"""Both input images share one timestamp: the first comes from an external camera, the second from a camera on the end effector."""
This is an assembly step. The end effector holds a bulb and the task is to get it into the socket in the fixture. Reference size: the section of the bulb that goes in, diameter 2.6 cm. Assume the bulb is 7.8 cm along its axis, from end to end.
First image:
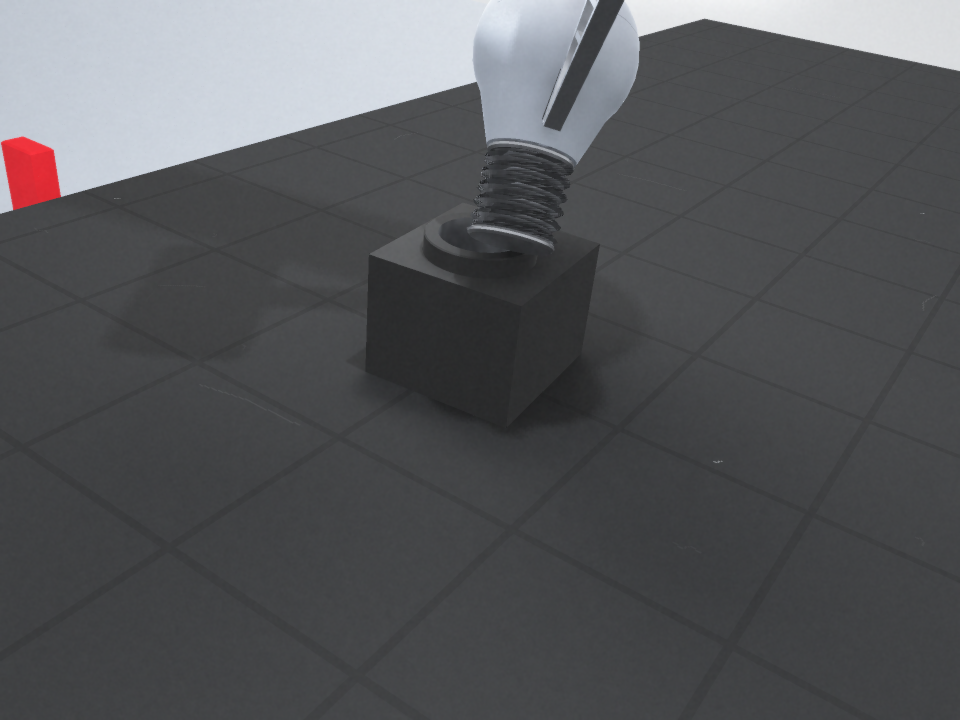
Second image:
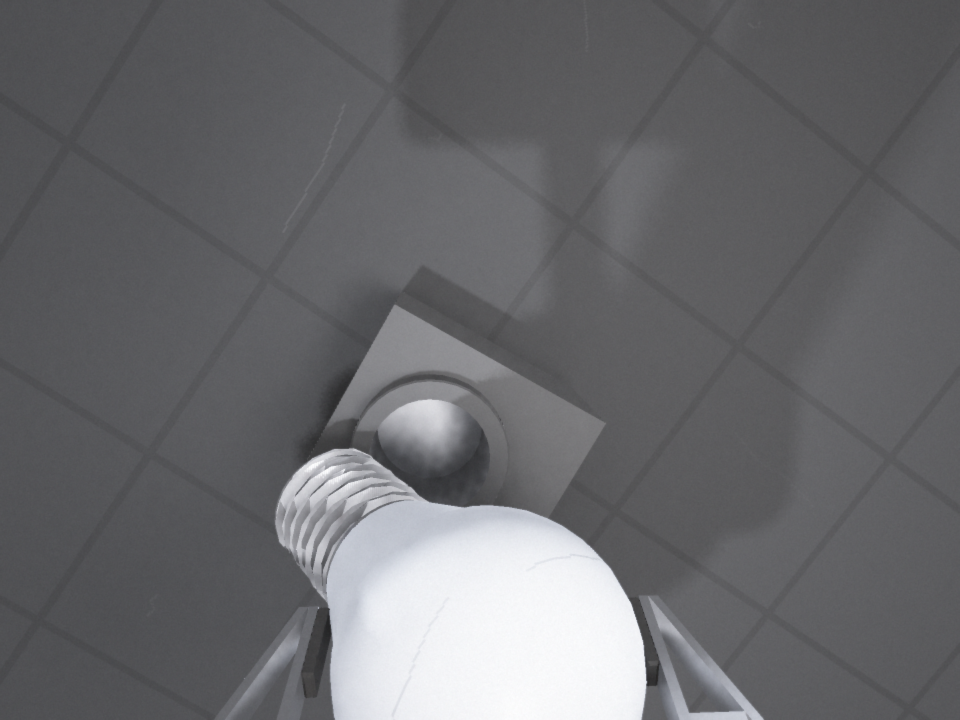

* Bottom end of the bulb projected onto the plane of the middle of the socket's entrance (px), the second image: x=335, y=492
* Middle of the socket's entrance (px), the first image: x=481, y=234
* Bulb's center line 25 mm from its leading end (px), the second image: x=389, y=563
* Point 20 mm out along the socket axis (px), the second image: x=429, y=489
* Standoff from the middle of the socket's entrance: 7 mm
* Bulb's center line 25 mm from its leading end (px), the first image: x=530, y=158
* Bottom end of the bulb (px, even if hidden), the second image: x=331, y=503
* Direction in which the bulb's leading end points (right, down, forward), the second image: [-0.59, -0.29, 0.76]

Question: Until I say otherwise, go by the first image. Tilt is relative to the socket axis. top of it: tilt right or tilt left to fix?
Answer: left

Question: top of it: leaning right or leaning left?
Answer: right

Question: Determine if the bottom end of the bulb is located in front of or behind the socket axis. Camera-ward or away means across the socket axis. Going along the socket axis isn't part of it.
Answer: In front

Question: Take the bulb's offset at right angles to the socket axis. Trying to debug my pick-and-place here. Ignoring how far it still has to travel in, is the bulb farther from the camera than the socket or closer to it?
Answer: Closer
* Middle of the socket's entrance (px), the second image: x=429, y=458

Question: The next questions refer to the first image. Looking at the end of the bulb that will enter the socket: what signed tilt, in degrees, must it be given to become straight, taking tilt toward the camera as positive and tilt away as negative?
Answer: -33.0°

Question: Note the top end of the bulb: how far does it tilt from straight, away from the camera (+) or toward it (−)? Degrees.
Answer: 33.0°
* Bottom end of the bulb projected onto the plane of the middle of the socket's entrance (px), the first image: x=507, y=265
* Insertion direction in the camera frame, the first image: [-0.09, 0.85, 0.51]
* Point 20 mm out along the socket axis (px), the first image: x=488, y=171
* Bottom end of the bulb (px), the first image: x=509, y=243
